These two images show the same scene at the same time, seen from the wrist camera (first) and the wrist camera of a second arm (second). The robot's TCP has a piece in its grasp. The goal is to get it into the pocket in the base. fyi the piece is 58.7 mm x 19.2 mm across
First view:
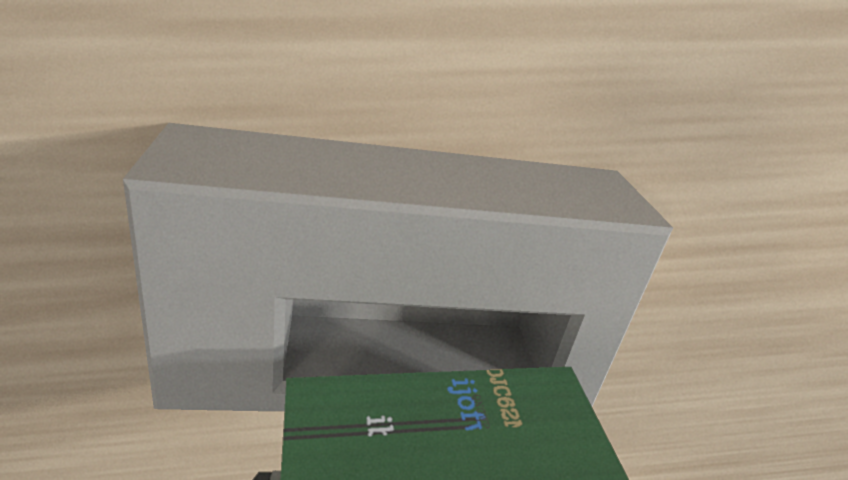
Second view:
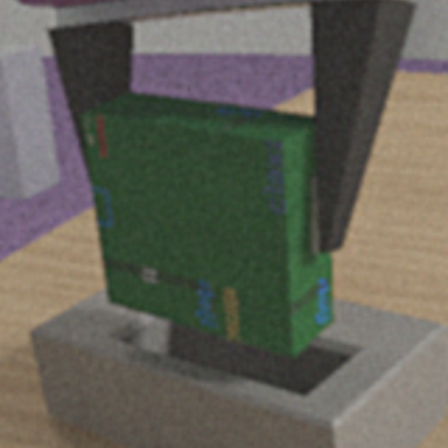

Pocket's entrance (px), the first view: (427, 354)
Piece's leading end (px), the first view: (430, 402)
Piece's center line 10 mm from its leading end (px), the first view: (439, 443)
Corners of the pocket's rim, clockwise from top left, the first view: (284, 305), (574, 320), (545, 394), (281, 387)
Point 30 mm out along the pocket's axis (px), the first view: (447, 472)
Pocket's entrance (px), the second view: (230, 342)
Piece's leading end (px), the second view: (216, 312)
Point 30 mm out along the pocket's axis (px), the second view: (218, 237)
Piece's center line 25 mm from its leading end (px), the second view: (208, 223)
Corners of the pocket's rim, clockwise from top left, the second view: (116, 335), (171, 302), (354, 349), (303, 391)
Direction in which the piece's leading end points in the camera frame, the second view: [0.01, 0.84, 0.54]
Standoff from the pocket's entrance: 11 mm
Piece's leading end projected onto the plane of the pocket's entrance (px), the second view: (221, 348)
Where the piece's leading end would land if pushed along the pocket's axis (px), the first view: (424, 367)
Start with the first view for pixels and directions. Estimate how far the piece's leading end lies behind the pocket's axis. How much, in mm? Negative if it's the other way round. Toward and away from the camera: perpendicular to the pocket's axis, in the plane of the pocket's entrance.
4
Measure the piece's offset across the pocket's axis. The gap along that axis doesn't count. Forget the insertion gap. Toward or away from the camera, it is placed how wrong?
Too far away from the camera
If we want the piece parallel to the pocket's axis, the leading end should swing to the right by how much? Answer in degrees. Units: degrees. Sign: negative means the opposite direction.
2
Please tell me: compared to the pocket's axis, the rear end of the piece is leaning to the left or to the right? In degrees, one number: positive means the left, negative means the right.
-2
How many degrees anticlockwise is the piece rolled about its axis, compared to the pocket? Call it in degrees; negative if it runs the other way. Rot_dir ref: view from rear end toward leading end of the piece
3
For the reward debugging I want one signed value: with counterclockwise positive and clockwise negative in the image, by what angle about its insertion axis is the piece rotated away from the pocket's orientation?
3°
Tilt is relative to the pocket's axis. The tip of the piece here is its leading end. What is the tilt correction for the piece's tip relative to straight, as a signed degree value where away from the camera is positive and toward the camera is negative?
+3°
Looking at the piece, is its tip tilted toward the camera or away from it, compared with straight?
toward
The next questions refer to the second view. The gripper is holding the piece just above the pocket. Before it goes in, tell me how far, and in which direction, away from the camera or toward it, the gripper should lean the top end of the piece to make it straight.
3 degrees, away from the camera
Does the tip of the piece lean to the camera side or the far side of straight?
It leans to the far side, by 3°.
